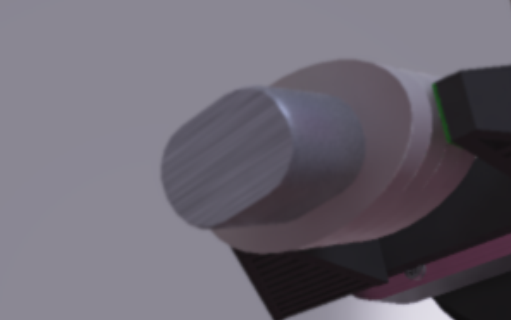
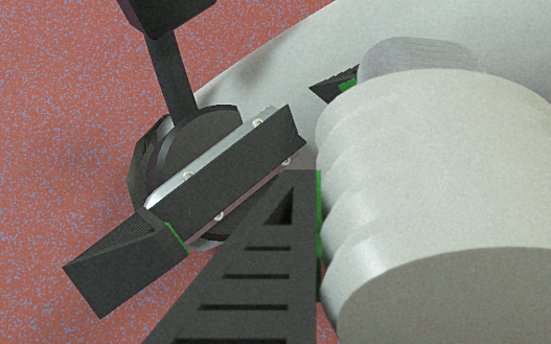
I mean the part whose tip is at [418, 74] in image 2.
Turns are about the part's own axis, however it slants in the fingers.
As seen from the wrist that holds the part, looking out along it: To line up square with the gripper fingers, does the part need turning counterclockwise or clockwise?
Counterclockwise
